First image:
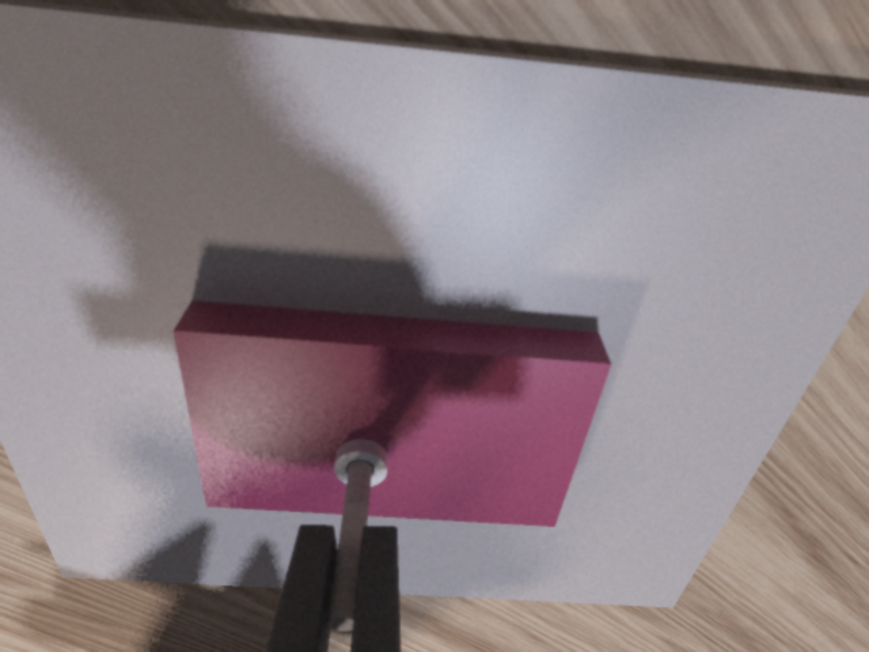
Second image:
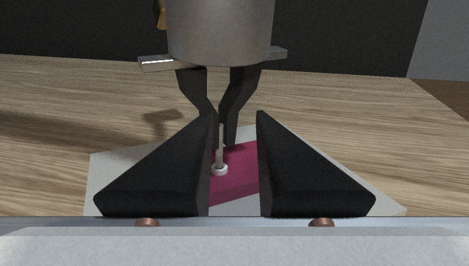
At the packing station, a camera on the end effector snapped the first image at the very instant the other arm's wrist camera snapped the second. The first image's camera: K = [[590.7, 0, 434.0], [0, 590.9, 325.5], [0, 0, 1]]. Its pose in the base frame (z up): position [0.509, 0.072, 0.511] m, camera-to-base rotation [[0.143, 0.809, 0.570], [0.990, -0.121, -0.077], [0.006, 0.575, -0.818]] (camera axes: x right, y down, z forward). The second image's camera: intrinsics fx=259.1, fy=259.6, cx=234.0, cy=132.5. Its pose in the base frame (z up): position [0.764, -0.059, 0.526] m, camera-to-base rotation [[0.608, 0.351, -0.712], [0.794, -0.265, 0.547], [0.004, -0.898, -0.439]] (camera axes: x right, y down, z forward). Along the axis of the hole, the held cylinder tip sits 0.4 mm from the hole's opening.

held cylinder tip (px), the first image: (360, 469)
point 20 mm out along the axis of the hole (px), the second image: (218, 144)

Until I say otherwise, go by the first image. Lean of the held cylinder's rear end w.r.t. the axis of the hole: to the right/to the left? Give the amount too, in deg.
0°
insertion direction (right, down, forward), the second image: [0.00, 0.90, 0.44]
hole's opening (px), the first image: (360, 470)

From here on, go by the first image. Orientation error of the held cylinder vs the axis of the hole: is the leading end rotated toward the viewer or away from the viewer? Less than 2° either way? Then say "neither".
toward

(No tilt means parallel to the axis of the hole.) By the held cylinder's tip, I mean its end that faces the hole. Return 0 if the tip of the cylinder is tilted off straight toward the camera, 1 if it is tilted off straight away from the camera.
0
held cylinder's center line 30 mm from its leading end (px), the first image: (346, 589)
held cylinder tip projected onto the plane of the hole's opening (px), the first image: (360, 468)
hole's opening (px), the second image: (219, 166)
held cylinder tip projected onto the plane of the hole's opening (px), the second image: (219, 166)

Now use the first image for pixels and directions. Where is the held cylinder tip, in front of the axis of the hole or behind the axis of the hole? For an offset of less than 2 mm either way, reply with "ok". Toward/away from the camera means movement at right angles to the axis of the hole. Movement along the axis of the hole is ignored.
ok
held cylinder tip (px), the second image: (219, 165)
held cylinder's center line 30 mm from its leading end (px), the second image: (219, 133)
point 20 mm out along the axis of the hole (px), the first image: (351, 540)
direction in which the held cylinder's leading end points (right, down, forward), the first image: [0.00, -0.65, 0.76]
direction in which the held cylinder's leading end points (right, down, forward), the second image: [-0.04, 0.86, 0.51]

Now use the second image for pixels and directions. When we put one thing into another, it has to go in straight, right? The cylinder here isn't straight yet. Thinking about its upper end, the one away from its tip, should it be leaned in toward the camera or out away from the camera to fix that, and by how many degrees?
Out away from the camera, 5 degrees.

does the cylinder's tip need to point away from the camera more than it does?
no
